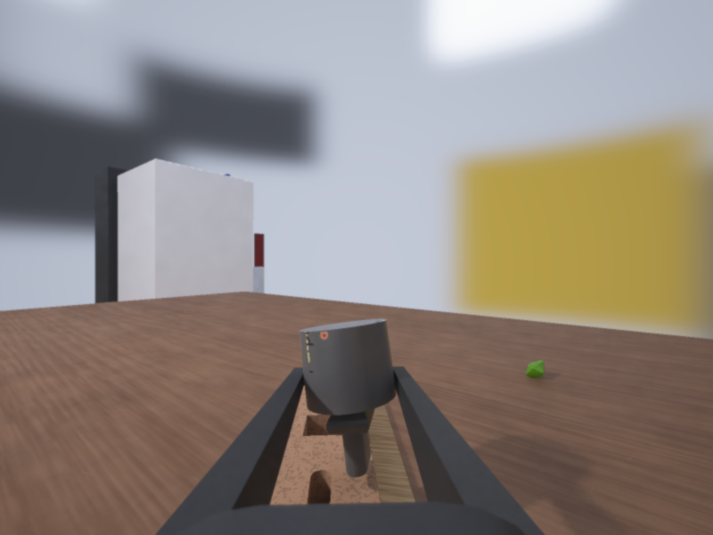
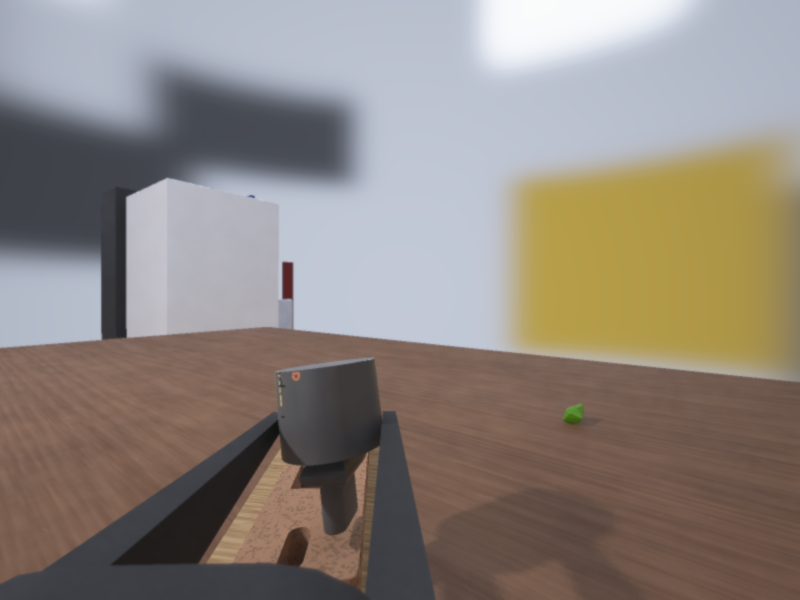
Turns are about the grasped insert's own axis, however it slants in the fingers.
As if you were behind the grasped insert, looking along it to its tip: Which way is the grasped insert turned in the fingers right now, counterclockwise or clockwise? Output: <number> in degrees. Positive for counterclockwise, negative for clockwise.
-11

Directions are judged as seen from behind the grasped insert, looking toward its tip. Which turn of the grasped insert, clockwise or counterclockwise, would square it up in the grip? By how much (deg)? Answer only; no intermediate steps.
counterclockwise, 11 deg
